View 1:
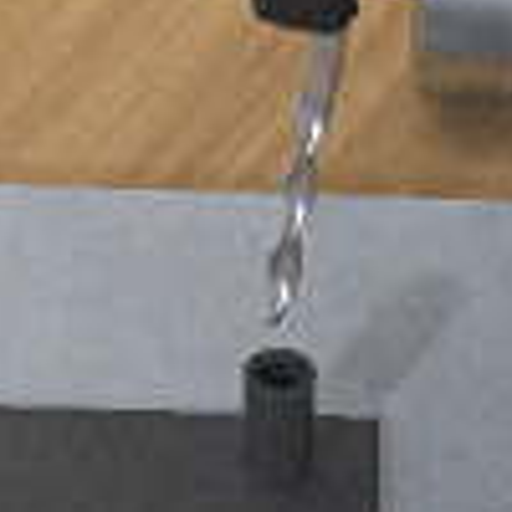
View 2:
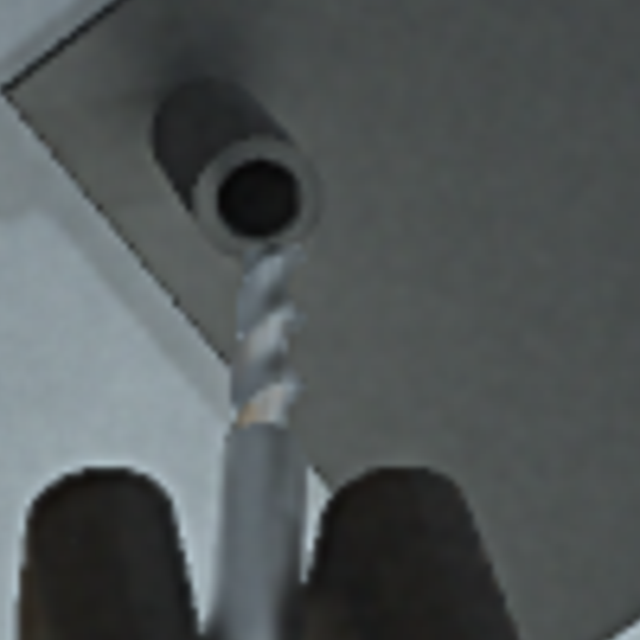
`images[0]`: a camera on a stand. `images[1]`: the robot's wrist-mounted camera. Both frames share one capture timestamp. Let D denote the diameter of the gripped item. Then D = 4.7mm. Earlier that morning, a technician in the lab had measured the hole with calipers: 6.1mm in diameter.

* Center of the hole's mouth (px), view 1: [279, 372]
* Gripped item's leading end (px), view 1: [273, 319]
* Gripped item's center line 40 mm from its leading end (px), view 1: [327, 43]
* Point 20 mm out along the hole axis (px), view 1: [282, 256]
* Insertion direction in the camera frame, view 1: [-0.03, 0.64, 0.77]
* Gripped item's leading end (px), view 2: [274, 258]
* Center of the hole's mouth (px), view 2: [259, 200]
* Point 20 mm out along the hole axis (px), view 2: [330, 294]
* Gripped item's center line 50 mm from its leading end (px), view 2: [256, 599]
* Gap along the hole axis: 0.79 cm
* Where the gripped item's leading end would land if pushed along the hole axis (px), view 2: [249, 222]
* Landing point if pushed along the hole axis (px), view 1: [272, 363]

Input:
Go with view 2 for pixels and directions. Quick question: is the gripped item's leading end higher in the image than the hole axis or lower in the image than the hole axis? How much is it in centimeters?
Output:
Lower, 0.17 cm

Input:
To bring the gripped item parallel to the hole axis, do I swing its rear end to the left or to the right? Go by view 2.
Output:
Right

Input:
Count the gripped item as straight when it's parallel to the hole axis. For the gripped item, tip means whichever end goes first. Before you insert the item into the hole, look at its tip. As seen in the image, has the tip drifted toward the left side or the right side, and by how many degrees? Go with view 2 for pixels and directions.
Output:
The right side, 14 degrees

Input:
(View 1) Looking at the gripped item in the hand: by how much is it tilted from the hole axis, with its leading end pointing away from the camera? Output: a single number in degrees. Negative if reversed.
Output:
-12
